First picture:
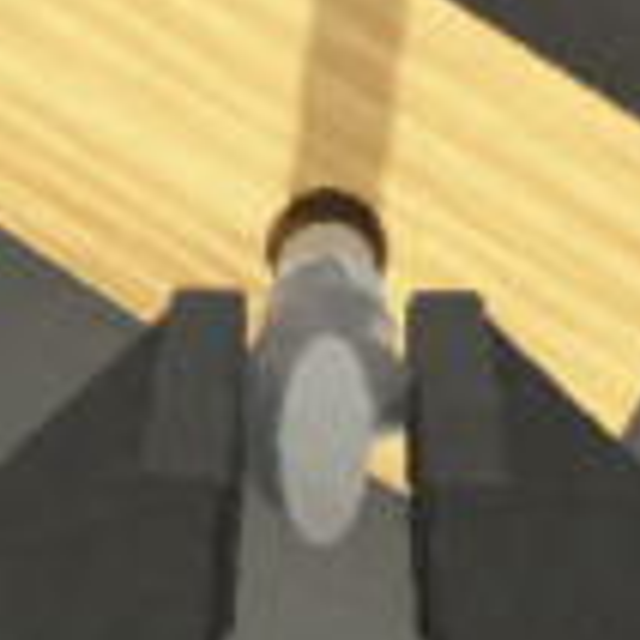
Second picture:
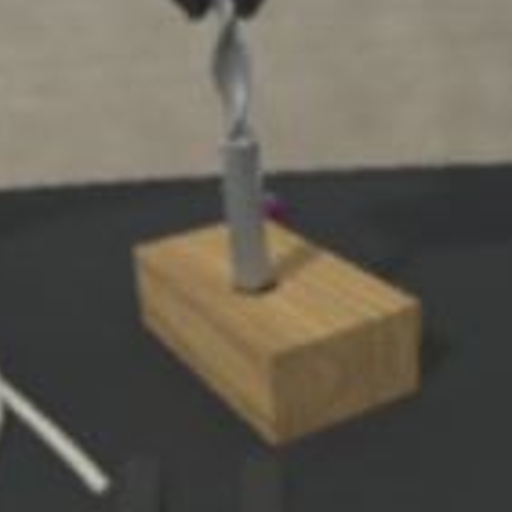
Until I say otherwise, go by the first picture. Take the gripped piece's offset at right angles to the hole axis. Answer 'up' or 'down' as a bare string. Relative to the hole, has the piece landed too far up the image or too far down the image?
down

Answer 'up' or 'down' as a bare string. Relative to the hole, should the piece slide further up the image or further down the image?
up

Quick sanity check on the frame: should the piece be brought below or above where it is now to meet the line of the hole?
Above
